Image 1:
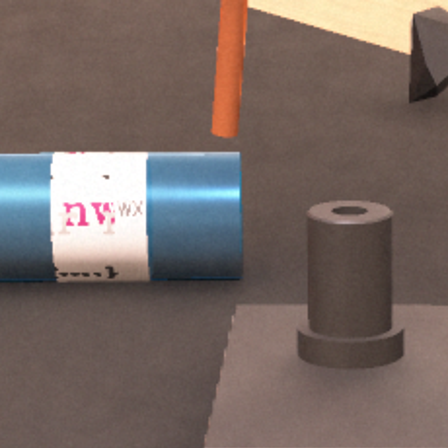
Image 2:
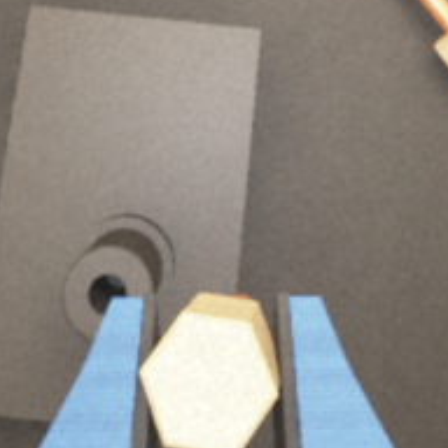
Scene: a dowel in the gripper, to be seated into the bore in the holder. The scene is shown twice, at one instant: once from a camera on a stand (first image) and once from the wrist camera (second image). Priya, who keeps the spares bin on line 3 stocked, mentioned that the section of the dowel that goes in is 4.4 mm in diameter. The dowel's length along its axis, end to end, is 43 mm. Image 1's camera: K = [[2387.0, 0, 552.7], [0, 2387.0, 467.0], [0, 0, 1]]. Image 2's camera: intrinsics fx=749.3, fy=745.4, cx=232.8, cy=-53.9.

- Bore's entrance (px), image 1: (349, 210)
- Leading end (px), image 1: (224, 132)
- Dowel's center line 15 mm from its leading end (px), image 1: (231, 46)
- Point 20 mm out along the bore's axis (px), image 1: (348, 95)
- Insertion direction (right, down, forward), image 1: [-0.02, 0.93, 0.36]
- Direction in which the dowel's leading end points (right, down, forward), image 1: [-0.13, 0.90, 0.42]
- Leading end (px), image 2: (240, 311)
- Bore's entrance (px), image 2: (107, 294)
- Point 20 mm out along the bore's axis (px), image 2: (85, 328)
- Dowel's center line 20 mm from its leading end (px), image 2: (228, 337)
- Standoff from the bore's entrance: 14 mm
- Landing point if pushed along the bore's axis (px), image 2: (237, 289)
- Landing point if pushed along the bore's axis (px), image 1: (227, 214)
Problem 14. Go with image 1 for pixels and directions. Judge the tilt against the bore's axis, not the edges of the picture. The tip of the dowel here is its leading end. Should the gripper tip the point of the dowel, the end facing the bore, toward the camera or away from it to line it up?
Toward the camera
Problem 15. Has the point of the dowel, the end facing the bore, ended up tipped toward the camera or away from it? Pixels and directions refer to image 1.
Away from it
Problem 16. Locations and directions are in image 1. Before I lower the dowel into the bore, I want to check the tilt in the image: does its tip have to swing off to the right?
Yes
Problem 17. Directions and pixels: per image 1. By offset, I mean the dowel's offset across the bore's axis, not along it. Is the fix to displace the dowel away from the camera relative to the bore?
Yes
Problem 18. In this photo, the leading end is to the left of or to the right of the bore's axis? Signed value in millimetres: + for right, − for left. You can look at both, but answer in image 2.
21
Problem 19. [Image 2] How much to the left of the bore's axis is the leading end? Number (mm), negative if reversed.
-21
